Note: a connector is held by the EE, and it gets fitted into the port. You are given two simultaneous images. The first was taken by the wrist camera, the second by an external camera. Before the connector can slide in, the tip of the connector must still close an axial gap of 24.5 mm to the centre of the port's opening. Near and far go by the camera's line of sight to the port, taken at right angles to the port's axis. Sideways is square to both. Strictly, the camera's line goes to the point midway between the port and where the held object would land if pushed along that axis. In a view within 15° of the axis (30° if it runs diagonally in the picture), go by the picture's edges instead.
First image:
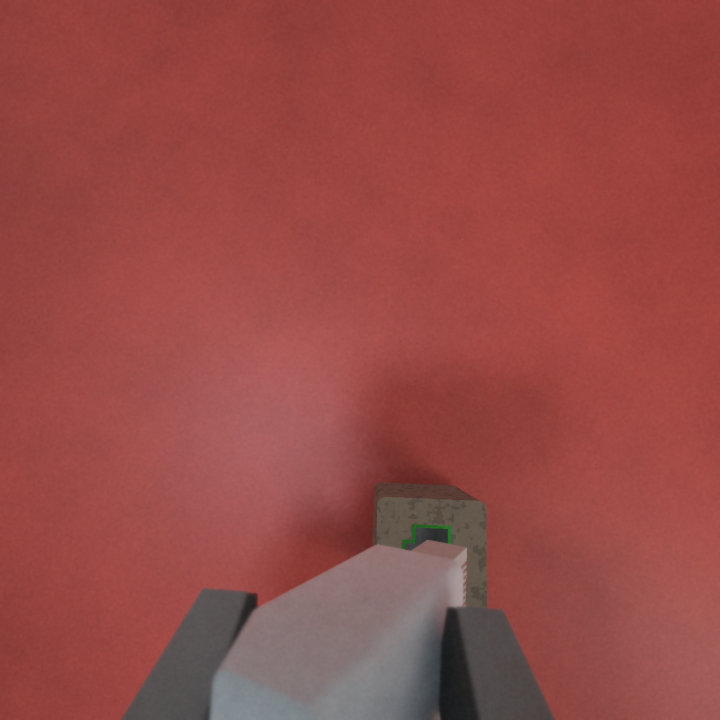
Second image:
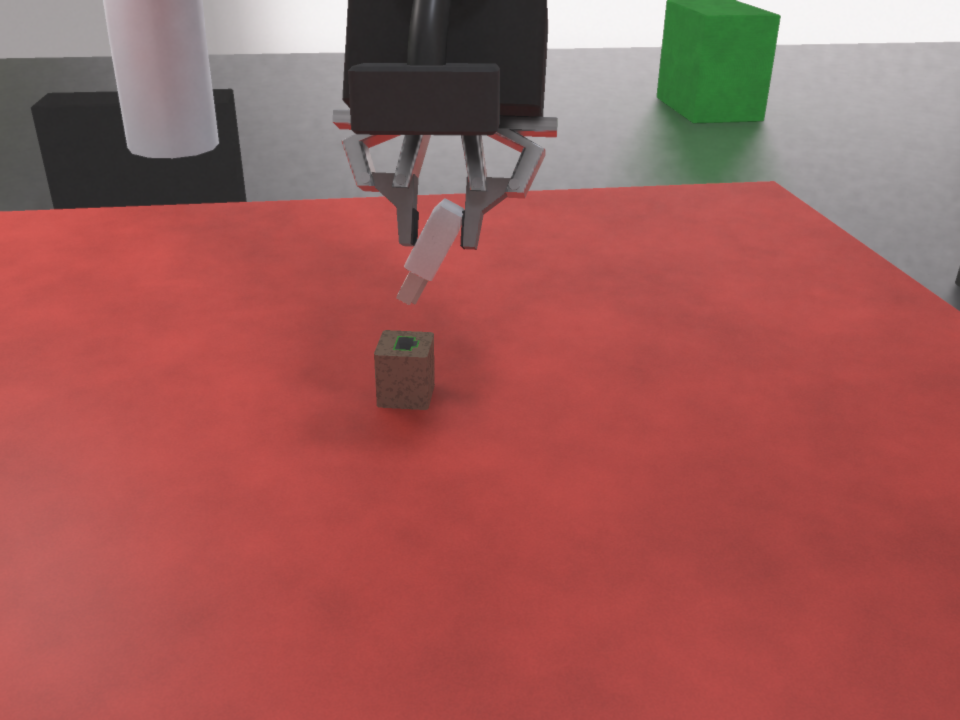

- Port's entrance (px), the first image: (431, 557)
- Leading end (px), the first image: (446, 580)
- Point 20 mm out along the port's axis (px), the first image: (449, 590)
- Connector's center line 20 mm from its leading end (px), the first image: (398, 628)
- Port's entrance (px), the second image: (404, 343)
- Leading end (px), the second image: (404, 296)
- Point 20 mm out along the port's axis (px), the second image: (403, 303)
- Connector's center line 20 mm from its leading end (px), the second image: (425, 259)
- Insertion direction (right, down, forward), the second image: [-0.01, 0.88, 0.48]
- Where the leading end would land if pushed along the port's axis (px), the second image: (406, 346)
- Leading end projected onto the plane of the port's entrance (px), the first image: (424, 542)
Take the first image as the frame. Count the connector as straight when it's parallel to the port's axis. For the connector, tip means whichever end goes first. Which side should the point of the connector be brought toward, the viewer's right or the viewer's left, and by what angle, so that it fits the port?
The viewer's left, 24°
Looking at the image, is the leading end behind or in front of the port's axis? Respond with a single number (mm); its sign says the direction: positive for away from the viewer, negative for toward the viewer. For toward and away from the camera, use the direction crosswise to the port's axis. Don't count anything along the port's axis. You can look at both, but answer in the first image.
-3.4
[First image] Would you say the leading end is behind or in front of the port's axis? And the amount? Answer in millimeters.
3.4 mm in front
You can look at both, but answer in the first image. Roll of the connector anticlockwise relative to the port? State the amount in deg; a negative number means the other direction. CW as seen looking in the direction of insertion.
-1
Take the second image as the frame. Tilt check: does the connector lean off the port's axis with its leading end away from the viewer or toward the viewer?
Away
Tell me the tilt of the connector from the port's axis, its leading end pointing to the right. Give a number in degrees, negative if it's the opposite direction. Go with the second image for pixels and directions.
-27
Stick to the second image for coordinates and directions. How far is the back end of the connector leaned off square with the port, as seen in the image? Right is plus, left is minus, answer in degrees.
27°
